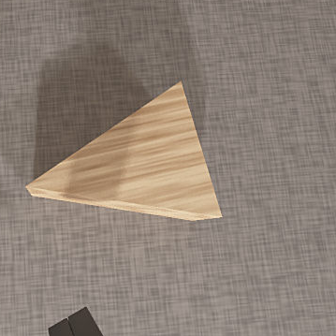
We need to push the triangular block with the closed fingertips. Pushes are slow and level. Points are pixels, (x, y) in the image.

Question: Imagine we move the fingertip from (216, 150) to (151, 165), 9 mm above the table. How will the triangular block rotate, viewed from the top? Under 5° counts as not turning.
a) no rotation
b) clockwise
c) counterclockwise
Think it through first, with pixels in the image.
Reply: In the image, it goes mostly left.
The center of mass is at (135, 167). Projected to the push's height, it's at (131, 170).
The push's line passes through the center of mass.
Pushing left, through the center of mass, slides it with almost no turn.
Answer: a
